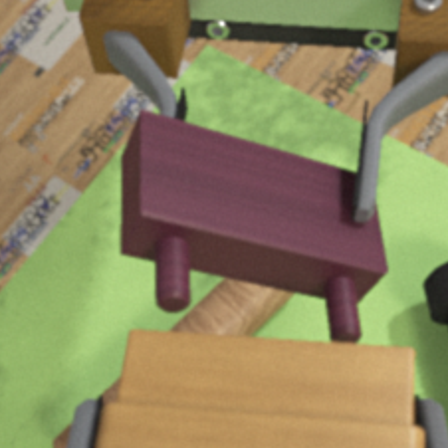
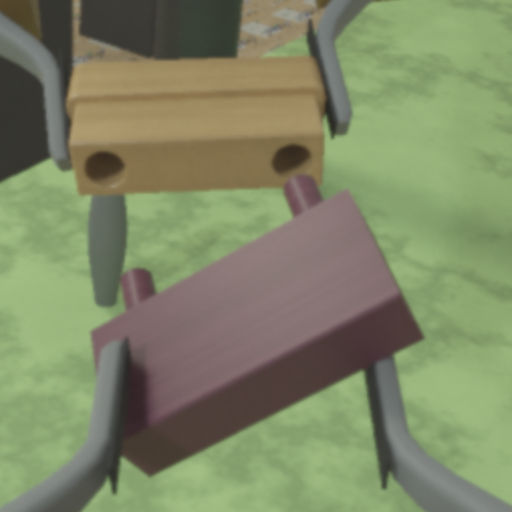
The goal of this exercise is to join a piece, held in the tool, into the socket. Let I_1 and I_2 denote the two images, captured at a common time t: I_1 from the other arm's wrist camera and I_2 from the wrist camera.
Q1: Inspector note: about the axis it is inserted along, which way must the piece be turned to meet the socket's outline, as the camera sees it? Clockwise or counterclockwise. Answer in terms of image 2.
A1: clockwise
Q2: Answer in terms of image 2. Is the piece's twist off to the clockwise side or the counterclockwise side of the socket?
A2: counterclockwise
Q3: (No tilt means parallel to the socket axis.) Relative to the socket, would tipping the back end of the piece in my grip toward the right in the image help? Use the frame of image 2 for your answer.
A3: No
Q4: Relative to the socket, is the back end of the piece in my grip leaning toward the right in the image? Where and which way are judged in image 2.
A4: Yes
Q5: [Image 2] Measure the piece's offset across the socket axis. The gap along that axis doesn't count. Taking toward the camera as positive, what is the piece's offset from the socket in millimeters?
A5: -6.8 mm
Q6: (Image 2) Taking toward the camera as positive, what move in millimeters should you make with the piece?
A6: 6.8 mm
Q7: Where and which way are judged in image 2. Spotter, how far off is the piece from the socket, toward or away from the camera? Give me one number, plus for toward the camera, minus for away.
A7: -6.8 mm
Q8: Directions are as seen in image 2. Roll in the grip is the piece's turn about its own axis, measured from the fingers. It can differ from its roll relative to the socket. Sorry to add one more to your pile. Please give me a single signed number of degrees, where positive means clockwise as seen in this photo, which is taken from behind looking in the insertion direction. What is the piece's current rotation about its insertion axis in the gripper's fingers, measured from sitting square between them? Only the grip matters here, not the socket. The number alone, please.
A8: -26.7
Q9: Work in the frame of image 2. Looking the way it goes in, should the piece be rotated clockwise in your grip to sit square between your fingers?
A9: Yes
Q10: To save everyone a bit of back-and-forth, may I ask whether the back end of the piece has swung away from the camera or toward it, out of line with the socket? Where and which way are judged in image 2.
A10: Away
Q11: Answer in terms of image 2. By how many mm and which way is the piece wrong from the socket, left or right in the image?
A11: 2.2 mm right
